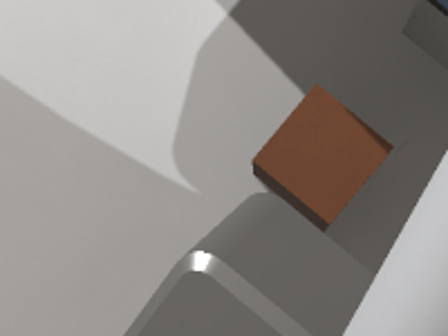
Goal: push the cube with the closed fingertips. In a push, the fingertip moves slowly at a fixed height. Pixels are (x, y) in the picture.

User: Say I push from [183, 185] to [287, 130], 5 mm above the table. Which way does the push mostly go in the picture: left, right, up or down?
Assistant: right

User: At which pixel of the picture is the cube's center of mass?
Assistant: [320, 161]

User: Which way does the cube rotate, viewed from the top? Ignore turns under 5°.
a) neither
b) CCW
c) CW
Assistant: c
